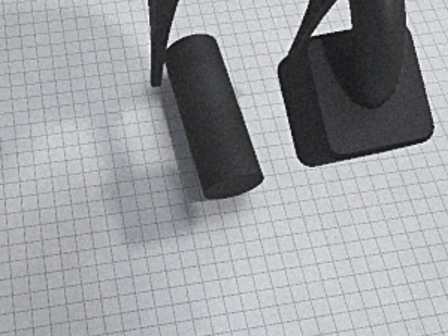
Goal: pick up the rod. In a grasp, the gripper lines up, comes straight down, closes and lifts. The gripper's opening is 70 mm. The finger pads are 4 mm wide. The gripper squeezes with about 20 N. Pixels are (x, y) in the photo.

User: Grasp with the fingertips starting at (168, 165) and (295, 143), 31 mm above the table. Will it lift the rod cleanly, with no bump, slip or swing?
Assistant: No.
